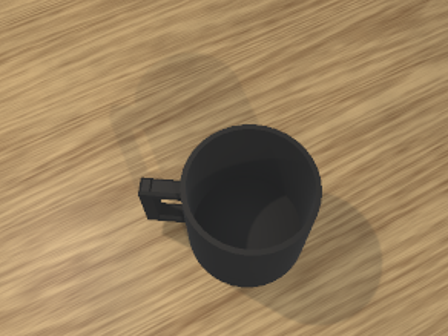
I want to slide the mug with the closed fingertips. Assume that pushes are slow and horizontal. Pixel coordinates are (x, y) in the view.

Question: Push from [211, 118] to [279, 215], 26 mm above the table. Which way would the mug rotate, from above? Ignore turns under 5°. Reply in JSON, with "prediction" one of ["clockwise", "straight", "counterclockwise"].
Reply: {"prediction": "clockwise"}
